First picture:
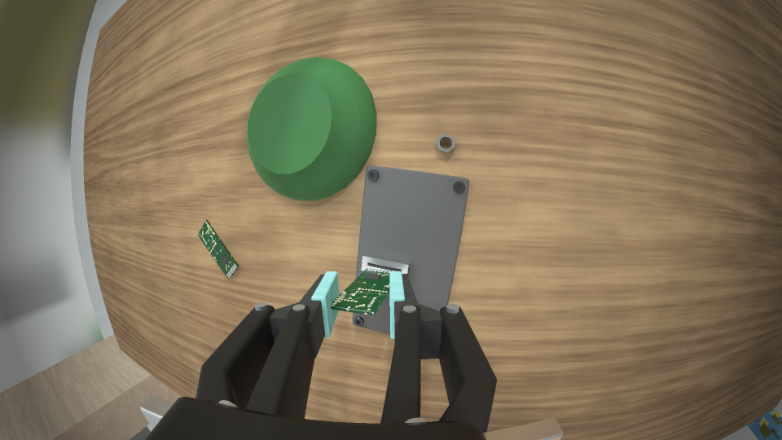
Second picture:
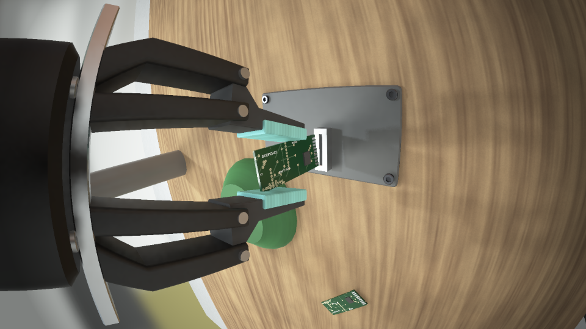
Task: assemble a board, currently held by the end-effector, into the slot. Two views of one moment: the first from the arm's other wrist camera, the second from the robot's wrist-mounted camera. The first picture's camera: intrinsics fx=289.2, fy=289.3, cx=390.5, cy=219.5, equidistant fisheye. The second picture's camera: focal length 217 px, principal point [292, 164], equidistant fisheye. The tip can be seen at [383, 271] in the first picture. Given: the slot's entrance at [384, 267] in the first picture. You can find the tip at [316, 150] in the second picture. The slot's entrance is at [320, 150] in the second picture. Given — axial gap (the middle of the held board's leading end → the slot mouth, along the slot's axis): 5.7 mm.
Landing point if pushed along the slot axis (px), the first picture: [386, 268]
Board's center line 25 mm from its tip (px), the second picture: [292, 159]
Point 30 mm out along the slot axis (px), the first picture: [368, 286]

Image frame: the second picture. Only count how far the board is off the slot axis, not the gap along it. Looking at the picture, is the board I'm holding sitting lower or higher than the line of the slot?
higher

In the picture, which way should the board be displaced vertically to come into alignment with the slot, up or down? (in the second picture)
Down
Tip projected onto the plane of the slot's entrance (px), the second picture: [320, 148]
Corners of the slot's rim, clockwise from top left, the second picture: [318, 134], [321, 134], [322, 165], [319, 165]
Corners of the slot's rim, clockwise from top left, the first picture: [367, 262], [401, 269], [401, 272], [367, 266]
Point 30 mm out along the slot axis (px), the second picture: [292, 160]
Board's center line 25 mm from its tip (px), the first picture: [369, 287]

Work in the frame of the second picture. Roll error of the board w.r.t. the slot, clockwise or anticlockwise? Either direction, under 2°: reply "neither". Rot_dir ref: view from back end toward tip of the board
Anticlockwise

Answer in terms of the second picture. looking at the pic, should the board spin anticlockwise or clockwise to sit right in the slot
clockwise

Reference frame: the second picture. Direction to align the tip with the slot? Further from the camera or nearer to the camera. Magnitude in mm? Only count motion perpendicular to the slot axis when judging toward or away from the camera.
0 mm
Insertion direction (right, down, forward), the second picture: [0.60, -0.25, 0.76]

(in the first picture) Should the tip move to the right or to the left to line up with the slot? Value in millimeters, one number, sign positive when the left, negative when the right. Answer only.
1

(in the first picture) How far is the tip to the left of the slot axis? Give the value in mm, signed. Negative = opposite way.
-1
